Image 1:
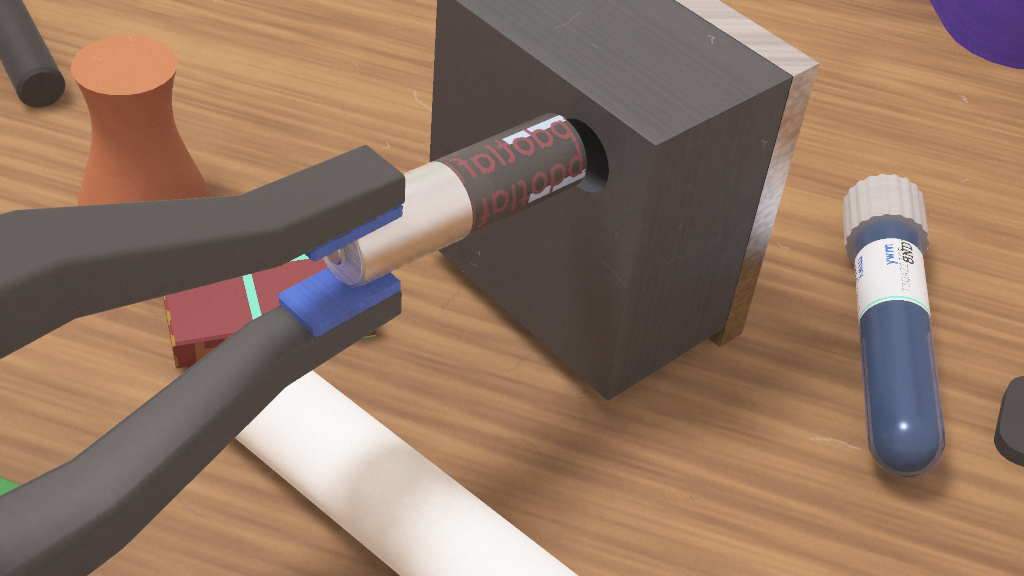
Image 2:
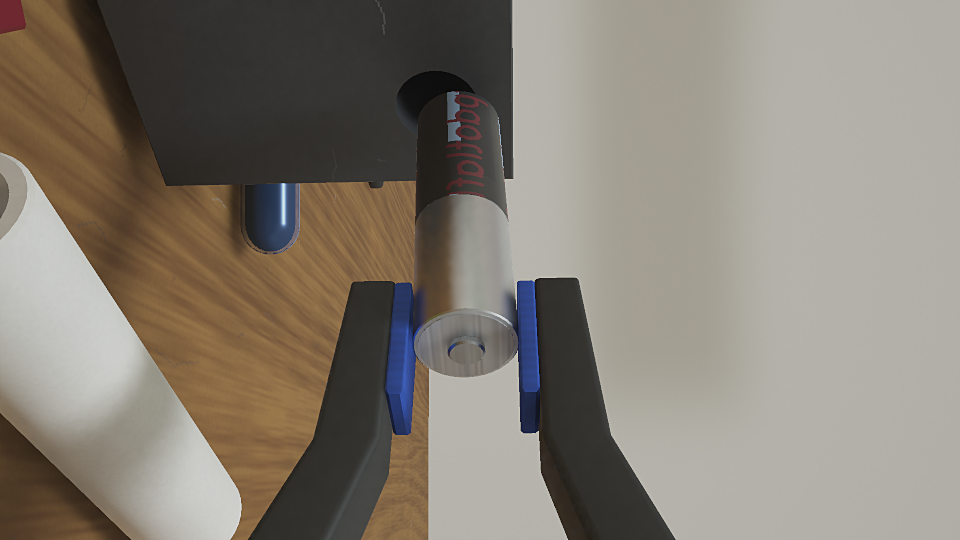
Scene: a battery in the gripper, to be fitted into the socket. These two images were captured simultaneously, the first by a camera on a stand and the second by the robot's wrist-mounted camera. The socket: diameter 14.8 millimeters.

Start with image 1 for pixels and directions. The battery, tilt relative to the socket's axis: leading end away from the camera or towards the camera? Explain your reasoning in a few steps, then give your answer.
If it were straight, the battery would be seen about 55° from end-on
It's seen about 53° from end-on
Its rear end leans 55 - 53 = 2° towards the camera, so its leading end points away from the camera
Answer: away

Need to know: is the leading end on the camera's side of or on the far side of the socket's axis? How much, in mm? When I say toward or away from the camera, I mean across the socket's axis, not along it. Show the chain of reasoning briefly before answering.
Image 1: leading end at (561, 149), socket at (581, 155)
Image 2: leading end at (458, 124), socket at (436, 106)
Let g be the gap along the axis, d the offset away from image 1's camera, and s the offset downward in image 1
s ≈ -2.6 mm
In image 1 it looks 2.8 mm out along the axis: 0.81 g + 0.59 d = 2.8
In image 2 it looks 2.8 mm out along the axis: 0.56 g - 0.46 d + 0.69 s = 2.8
Solving: g = 5.7 mm, d = -3.1 mm
Answer: 3.1 mm to the camera's side
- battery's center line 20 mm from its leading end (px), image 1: (478, 186)
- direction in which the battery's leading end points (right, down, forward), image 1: [0.75, -0.38, 0.54]
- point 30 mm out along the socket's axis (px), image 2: (428, 217)
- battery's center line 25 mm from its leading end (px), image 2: (461, 220)
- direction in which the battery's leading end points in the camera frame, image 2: [-0.04, -0.70, 0.71]
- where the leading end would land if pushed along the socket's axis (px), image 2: (458, 106)
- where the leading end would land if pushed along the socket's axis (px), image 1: (583, 138)

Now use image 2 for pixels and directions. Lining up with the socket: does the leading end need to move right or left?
left

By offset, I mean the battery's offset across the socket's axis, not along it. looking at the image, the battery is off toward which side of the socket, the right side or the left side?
the right side

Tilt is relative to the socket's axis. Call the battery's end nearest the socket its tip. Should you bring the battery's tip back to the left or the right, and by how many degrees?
The right, 3°

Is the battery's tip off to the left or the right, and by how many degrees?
The left, 3°

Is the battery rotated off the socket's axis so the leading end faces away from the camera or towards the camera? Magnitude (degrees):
0°
